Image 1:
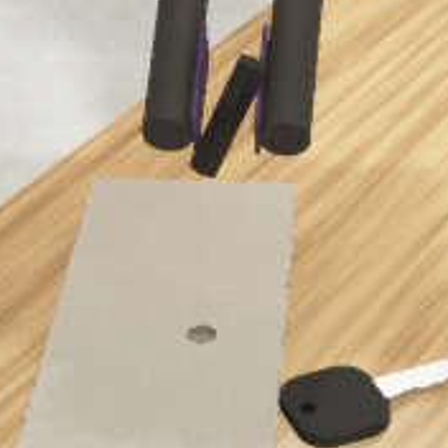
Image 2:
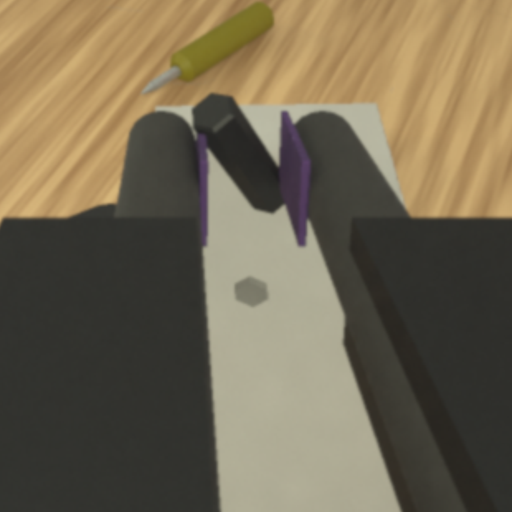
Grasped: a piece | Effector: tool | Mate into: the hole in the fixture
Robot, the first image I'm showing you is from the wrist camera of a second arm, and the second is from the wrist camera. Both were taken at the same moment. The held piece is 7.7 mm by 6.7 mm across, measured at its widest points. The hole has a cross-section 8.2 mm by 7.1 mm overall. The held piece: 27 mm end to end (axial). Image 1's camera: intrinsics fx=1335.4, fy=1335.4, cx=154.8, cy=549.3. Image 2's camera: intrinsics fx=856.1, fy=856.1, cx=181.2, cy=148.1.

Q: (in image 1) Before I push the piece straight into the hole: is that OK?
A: No. Swing the piece's back end 26° left and 7° closer to the camera, pivoting on its tip. Shift the piece 0.7 mm left and 8.9 mm closer to the camera. Then guide it straight in.
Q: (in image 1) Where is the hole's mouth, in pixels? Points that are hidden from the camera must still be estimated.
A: [201, 334]
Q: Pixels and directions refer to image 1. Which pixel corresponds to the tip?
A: [201, 170]
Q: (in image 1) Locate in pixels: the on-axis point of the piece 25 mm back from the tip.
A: [249, 71]
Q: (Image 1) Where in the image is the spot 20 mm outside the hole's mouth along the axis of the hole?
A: [200, 267]
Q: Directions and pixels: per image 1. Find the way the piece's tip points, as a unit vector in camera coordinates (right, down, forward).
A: [-0.40, 0.70, 0.59]
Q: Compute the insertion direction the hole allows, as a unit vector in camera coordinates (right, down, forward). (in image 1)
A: [0.04, 0.68, 0.73]
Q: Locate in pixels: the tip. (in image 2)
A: [271, 196]
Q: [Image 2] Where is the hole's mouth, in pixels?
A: [251, 291]
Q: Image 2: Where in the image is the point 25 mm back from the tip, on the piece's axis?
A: [217, 119]
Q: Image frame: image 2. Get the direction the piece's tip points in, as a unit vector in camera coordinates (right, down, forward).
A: [0.41, 0.51, 0.76]
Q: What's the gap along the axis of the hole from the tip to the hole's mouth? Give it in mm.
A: 40.6 mm
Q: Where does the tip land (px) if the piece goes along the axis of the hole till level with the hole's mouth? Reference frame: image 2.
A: [256, 326]
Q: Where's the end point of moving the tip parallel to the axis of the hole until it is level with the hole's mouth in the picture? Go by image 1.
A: [204, 312]
